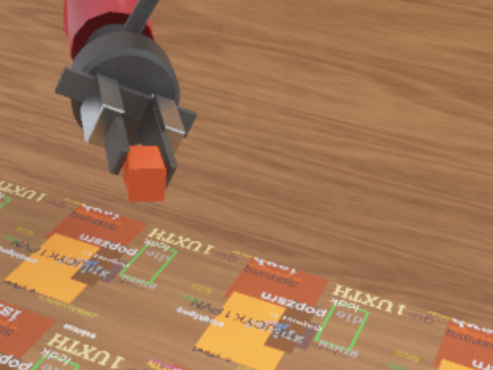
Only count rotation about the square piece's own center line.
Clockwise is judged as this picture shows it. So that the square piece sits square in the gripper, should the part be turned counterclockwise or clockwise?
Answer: Clockwise
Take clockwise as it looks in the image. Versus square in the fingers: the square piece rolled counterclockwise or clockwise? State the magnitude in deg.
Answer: Counterclockwise, 21 deg
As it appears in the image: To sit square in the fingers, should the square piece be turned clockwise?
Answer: Yes
